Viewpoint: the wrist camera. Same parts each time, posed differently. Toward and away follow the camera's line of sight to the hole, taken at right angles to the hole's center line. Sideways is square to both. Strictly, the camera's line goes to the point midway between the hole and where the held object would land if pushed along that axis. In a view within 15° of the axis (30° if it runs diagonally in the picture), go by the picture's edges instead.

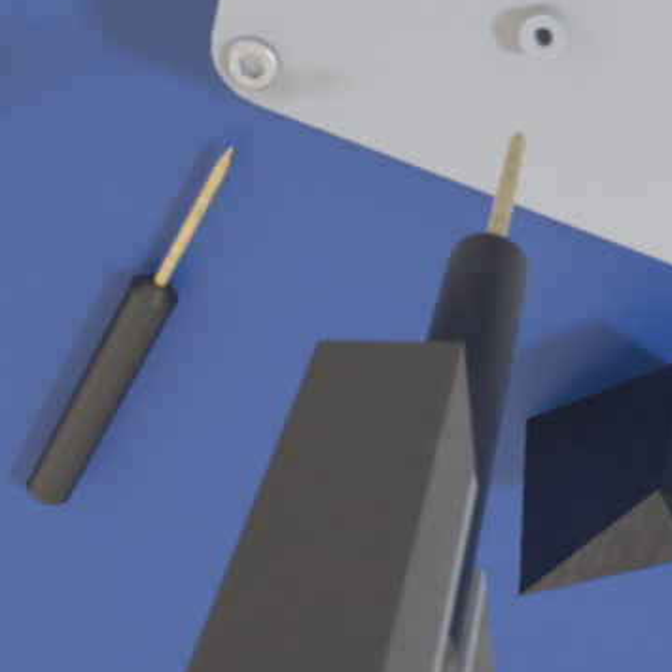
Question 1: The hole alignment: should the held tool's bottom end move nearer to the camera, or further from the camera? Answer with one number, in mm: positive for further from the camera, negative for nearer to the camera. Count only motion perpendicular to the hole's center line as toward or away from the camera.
-2.8
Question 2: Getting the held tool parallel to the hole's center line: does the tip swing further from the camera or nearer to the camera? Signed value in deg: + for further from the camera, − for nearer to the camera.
0
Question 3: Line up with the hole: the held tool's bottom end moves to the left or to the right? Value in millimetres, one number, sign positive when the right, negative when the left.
0.0
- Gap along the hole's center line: 20.7 mm

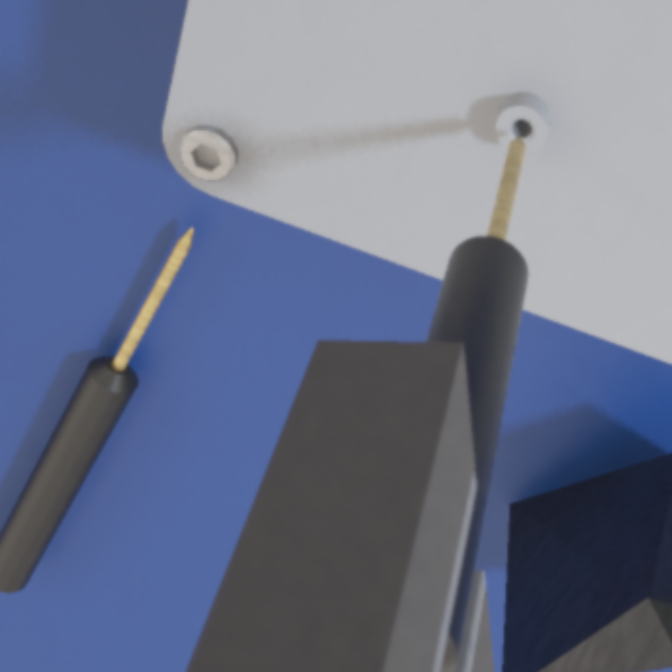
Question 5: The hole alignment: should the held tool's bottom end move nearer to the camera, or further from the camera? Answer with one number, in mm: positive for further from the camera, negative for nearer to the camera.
0.0
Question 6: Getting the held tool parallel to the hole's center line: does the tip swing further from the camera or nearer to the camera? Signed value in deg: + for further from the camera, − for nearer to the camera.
0
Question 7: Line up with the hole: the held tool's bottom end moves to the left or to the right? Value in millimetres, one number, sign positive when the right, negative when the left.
0.0
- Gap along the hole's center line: 1.6 mm

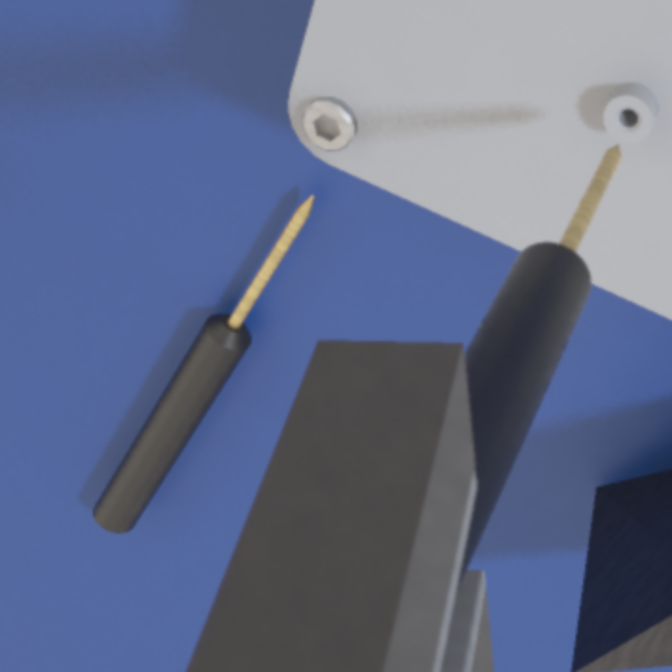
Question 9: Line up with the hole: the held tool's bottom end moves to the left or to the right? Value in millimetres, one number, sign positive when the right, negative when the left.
0.0
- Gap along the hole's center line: 6.9 mm
